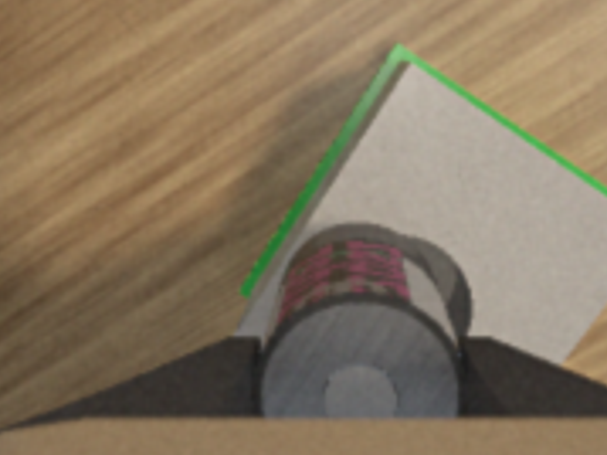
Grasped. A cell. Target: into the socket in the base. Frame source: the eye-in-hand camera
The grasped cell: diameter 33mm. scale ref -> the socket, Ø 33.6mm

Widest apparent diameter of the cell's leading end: 158 px
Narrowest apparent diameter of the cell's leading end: 153 px
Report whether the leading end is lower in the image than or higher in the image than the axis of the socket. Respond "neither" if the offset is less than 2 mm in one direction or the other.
Higher
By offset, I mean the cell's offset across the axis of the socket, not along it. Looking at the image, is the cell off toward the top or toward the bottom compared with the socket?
It's off toward the top of the image.
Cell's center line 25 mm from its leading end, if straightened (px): [358, 333]
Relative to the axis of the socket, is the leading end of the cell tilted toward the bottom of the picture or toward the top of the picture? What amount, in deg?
0 degrees
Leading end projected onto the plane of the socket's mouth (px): [357, 291]
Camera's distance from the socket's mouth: 22.2 cm
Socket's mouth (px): [395, 311]
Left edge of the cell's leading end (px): [279, 300]
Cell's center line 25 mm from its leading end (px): [358, 333]
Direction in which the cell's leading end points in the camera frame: [0.00, -0.29, 0.96]
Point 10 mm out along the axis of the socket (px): [397, 323]
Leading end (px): [358, 300]
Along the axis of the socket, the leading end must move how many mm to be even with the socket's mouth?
Hard to tell from nearly end-on: about 0 to 11 mm. A side view would settle it.
